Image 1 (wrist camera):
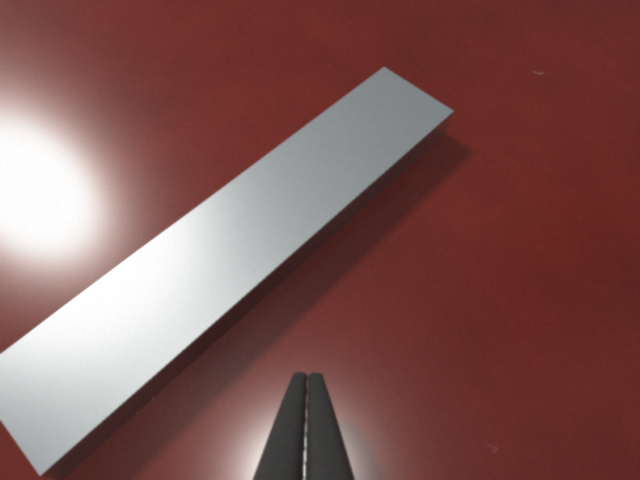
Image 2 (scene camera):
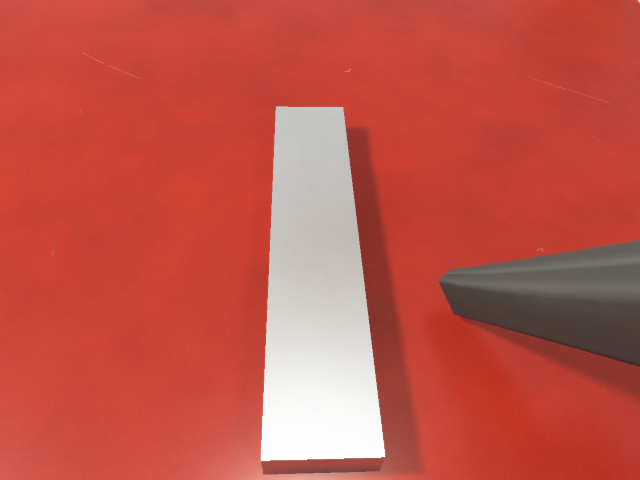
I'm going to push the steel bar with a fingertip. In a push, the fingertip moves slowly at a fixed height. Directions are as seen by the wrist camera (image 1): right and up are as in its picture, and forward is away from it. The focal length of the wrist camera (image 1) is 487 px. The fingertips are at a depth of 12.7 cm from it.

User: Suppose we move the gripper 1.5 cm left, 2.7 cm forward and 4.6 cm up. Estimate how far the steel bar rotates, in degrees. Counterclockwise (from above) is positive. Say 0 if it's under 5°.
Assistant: 0
